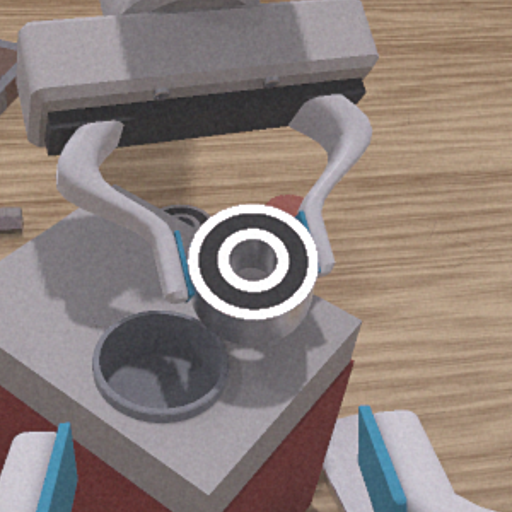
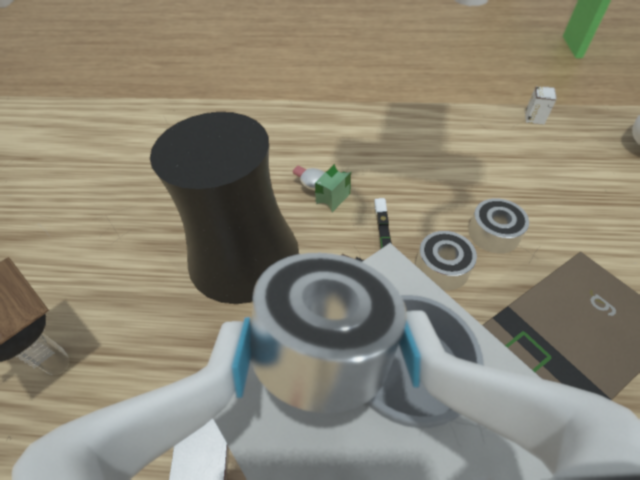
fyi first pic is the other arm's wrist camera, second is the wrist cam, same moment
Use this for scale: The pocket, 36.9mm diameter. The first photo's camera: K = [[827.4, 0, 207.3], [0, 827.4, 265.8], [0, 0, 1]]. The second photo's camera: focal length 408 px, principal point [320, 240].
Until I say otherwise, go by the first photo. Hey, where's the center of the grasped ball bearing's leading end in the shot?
[250, 288]

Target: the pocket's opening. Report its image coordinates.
[161, 358]

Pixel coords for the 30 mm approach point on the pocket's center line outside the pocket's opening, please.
[165, 286]

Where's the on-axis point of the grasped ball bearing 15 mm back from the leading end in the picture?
[252, 265]

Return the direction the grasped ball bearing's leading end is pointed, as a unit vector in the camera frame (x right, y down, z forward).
[0.01, 0.46, 0.89]

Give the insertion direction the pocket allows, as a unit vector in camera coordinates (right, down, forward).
[-0.08, 0.73, 0.68]

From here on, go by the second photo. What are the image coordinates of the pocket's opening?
[414, 352]

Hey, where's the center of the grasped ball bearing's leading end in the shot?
[320, 349]

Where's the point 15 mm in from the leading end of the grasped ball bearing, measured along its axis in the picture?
[328, 307]

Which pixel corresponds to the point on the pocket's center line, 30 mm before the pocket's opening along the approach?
[432, 304]

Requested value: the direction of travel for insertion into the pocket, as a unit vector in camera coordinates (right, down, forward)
[0.03, 0.62, 0.79]

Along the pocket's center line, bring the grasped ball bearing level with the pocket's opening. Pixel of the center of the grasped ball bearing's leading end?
[322, 373]

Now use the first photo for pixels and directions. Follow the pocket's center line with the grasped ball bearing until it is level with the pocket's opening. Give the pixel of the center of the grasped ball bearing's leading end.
[244, 329]

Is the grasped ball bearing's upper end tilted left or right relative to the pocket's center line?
left

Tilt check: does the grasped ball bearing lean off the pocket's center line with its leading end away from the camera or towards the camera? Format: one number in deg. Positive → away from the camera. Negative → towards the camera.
20

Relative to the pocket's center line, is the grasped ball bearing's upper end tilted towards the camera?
yes

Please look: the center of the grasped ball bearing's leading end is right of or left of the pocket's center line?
right

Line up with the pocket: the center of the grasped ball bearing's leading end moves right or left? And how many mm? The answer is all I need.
left, 24.1 mm

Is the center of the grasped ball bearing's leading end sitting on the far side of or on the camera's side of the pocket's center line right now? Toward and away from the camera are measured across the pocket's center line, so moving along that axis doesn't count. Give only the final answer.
far side

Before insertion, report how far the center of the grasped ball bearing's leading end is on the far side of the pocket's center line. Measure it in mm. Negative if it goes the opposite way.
15.6

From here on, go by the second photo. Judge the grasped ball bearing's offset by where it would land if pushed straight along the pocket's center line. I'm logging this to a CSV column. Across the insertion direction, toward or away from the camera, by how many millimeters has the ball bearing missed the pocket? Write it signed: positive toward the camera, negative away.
12.3

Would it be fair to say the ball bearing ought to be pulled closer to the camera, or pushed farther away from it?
pushed
